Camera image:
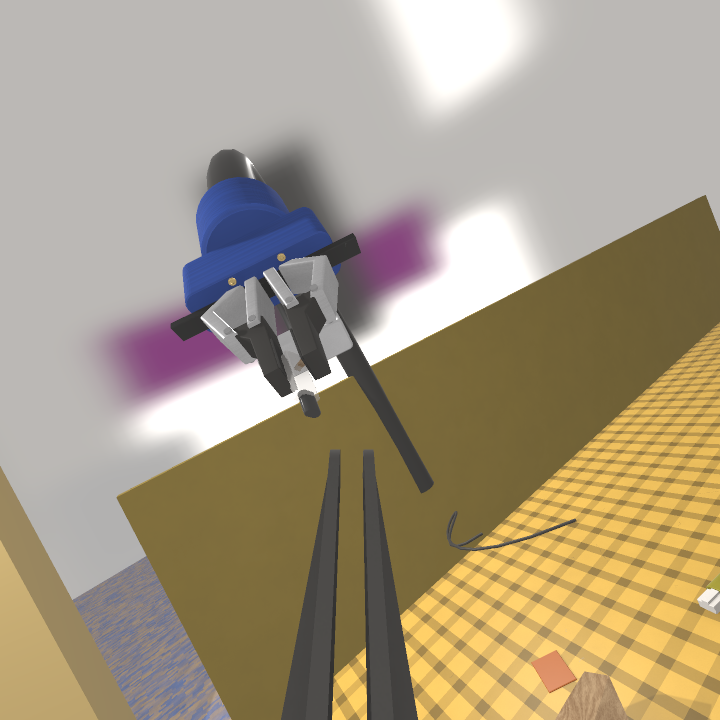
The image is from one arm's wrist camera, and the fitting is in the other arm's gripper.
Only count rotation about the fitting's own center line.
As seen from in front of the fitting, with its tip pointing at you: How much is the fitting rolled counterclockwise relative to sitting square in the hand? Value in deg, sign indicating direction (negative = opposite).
31.0
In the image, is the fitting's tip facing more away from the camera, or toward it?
Toward
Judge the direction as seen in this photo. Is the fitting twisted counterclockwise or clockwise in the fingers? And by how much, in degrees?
Counterclockwise, 31.0°
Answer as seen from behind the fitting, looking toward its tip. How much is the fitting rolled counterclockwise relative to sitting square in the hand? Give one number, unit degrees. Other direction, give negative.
-31.0
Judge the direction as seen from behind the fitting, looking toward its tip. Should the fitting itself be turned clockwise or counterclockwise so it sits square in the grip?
Counterclockwise
